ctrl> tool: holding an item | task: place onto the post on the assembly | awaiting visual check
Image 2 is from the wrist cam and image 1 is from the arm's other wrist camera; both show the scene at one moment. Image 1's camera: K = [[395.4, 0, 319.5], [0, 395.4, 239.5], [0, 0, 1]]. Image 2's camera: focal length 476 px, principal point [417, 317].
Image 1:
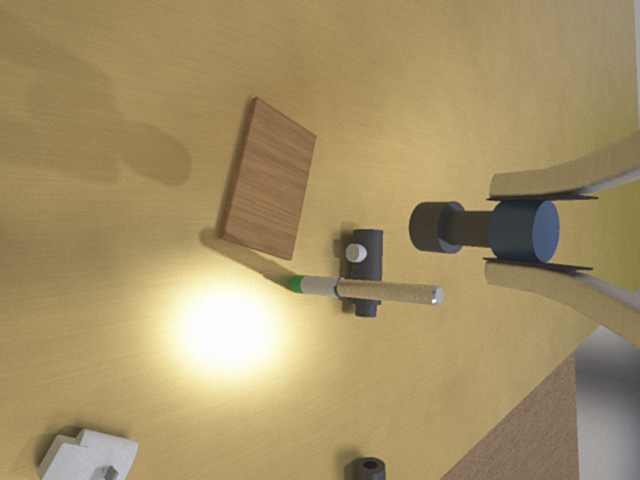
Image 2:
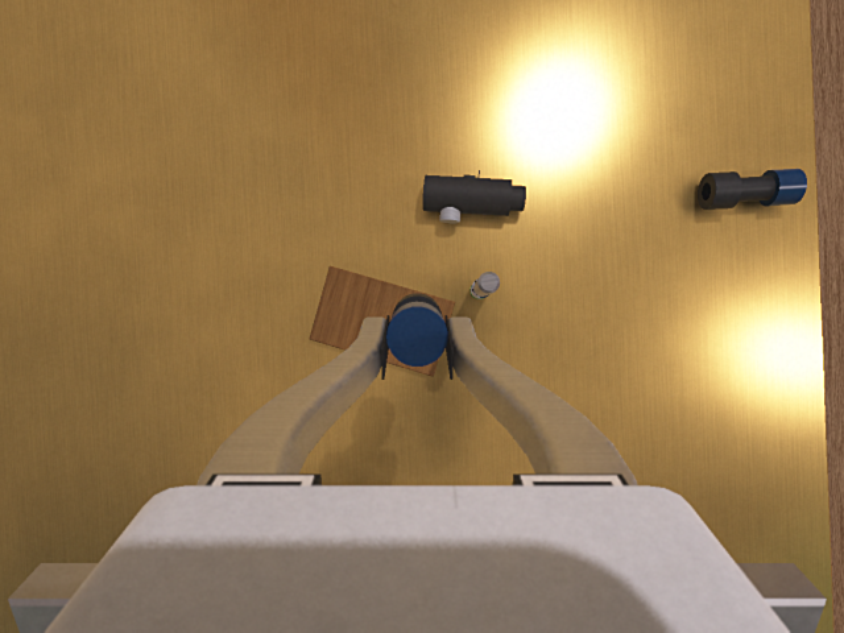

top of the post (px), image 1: [439, 295]
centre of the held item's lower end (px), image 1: [424, 226]
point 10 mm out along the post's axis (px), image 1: [463, 297]
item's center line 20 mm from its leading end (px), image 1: [472, 228]
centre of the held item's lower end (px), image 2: [417, 317]
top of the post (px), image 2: [489, 282]
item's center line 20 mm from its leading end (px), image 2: [417, 325]
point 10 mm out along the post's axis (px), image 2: [490, 281]
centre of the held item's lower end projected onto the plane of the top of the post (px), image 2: [417, 317]
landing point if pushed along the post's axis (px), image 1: [420, 226]
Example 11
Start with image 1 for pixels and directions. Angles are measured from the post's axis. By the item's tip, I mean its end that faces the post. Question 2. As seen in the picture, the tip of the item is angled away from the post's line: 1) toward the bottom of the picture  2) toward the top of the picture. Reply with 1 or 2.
2
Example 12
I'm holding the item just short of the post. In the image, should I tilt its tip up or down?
Down
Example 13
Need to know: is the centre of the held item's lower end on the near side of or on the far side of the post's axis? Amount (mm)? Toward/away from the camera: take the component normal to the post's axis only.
14.8 mm to the near side
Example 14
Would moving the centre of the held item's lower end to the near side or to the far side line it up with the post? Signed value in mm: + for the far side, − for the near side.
+14.8
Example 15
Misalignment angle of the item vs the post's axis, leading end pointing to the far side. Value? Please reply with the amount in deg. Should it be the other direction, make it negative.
+6
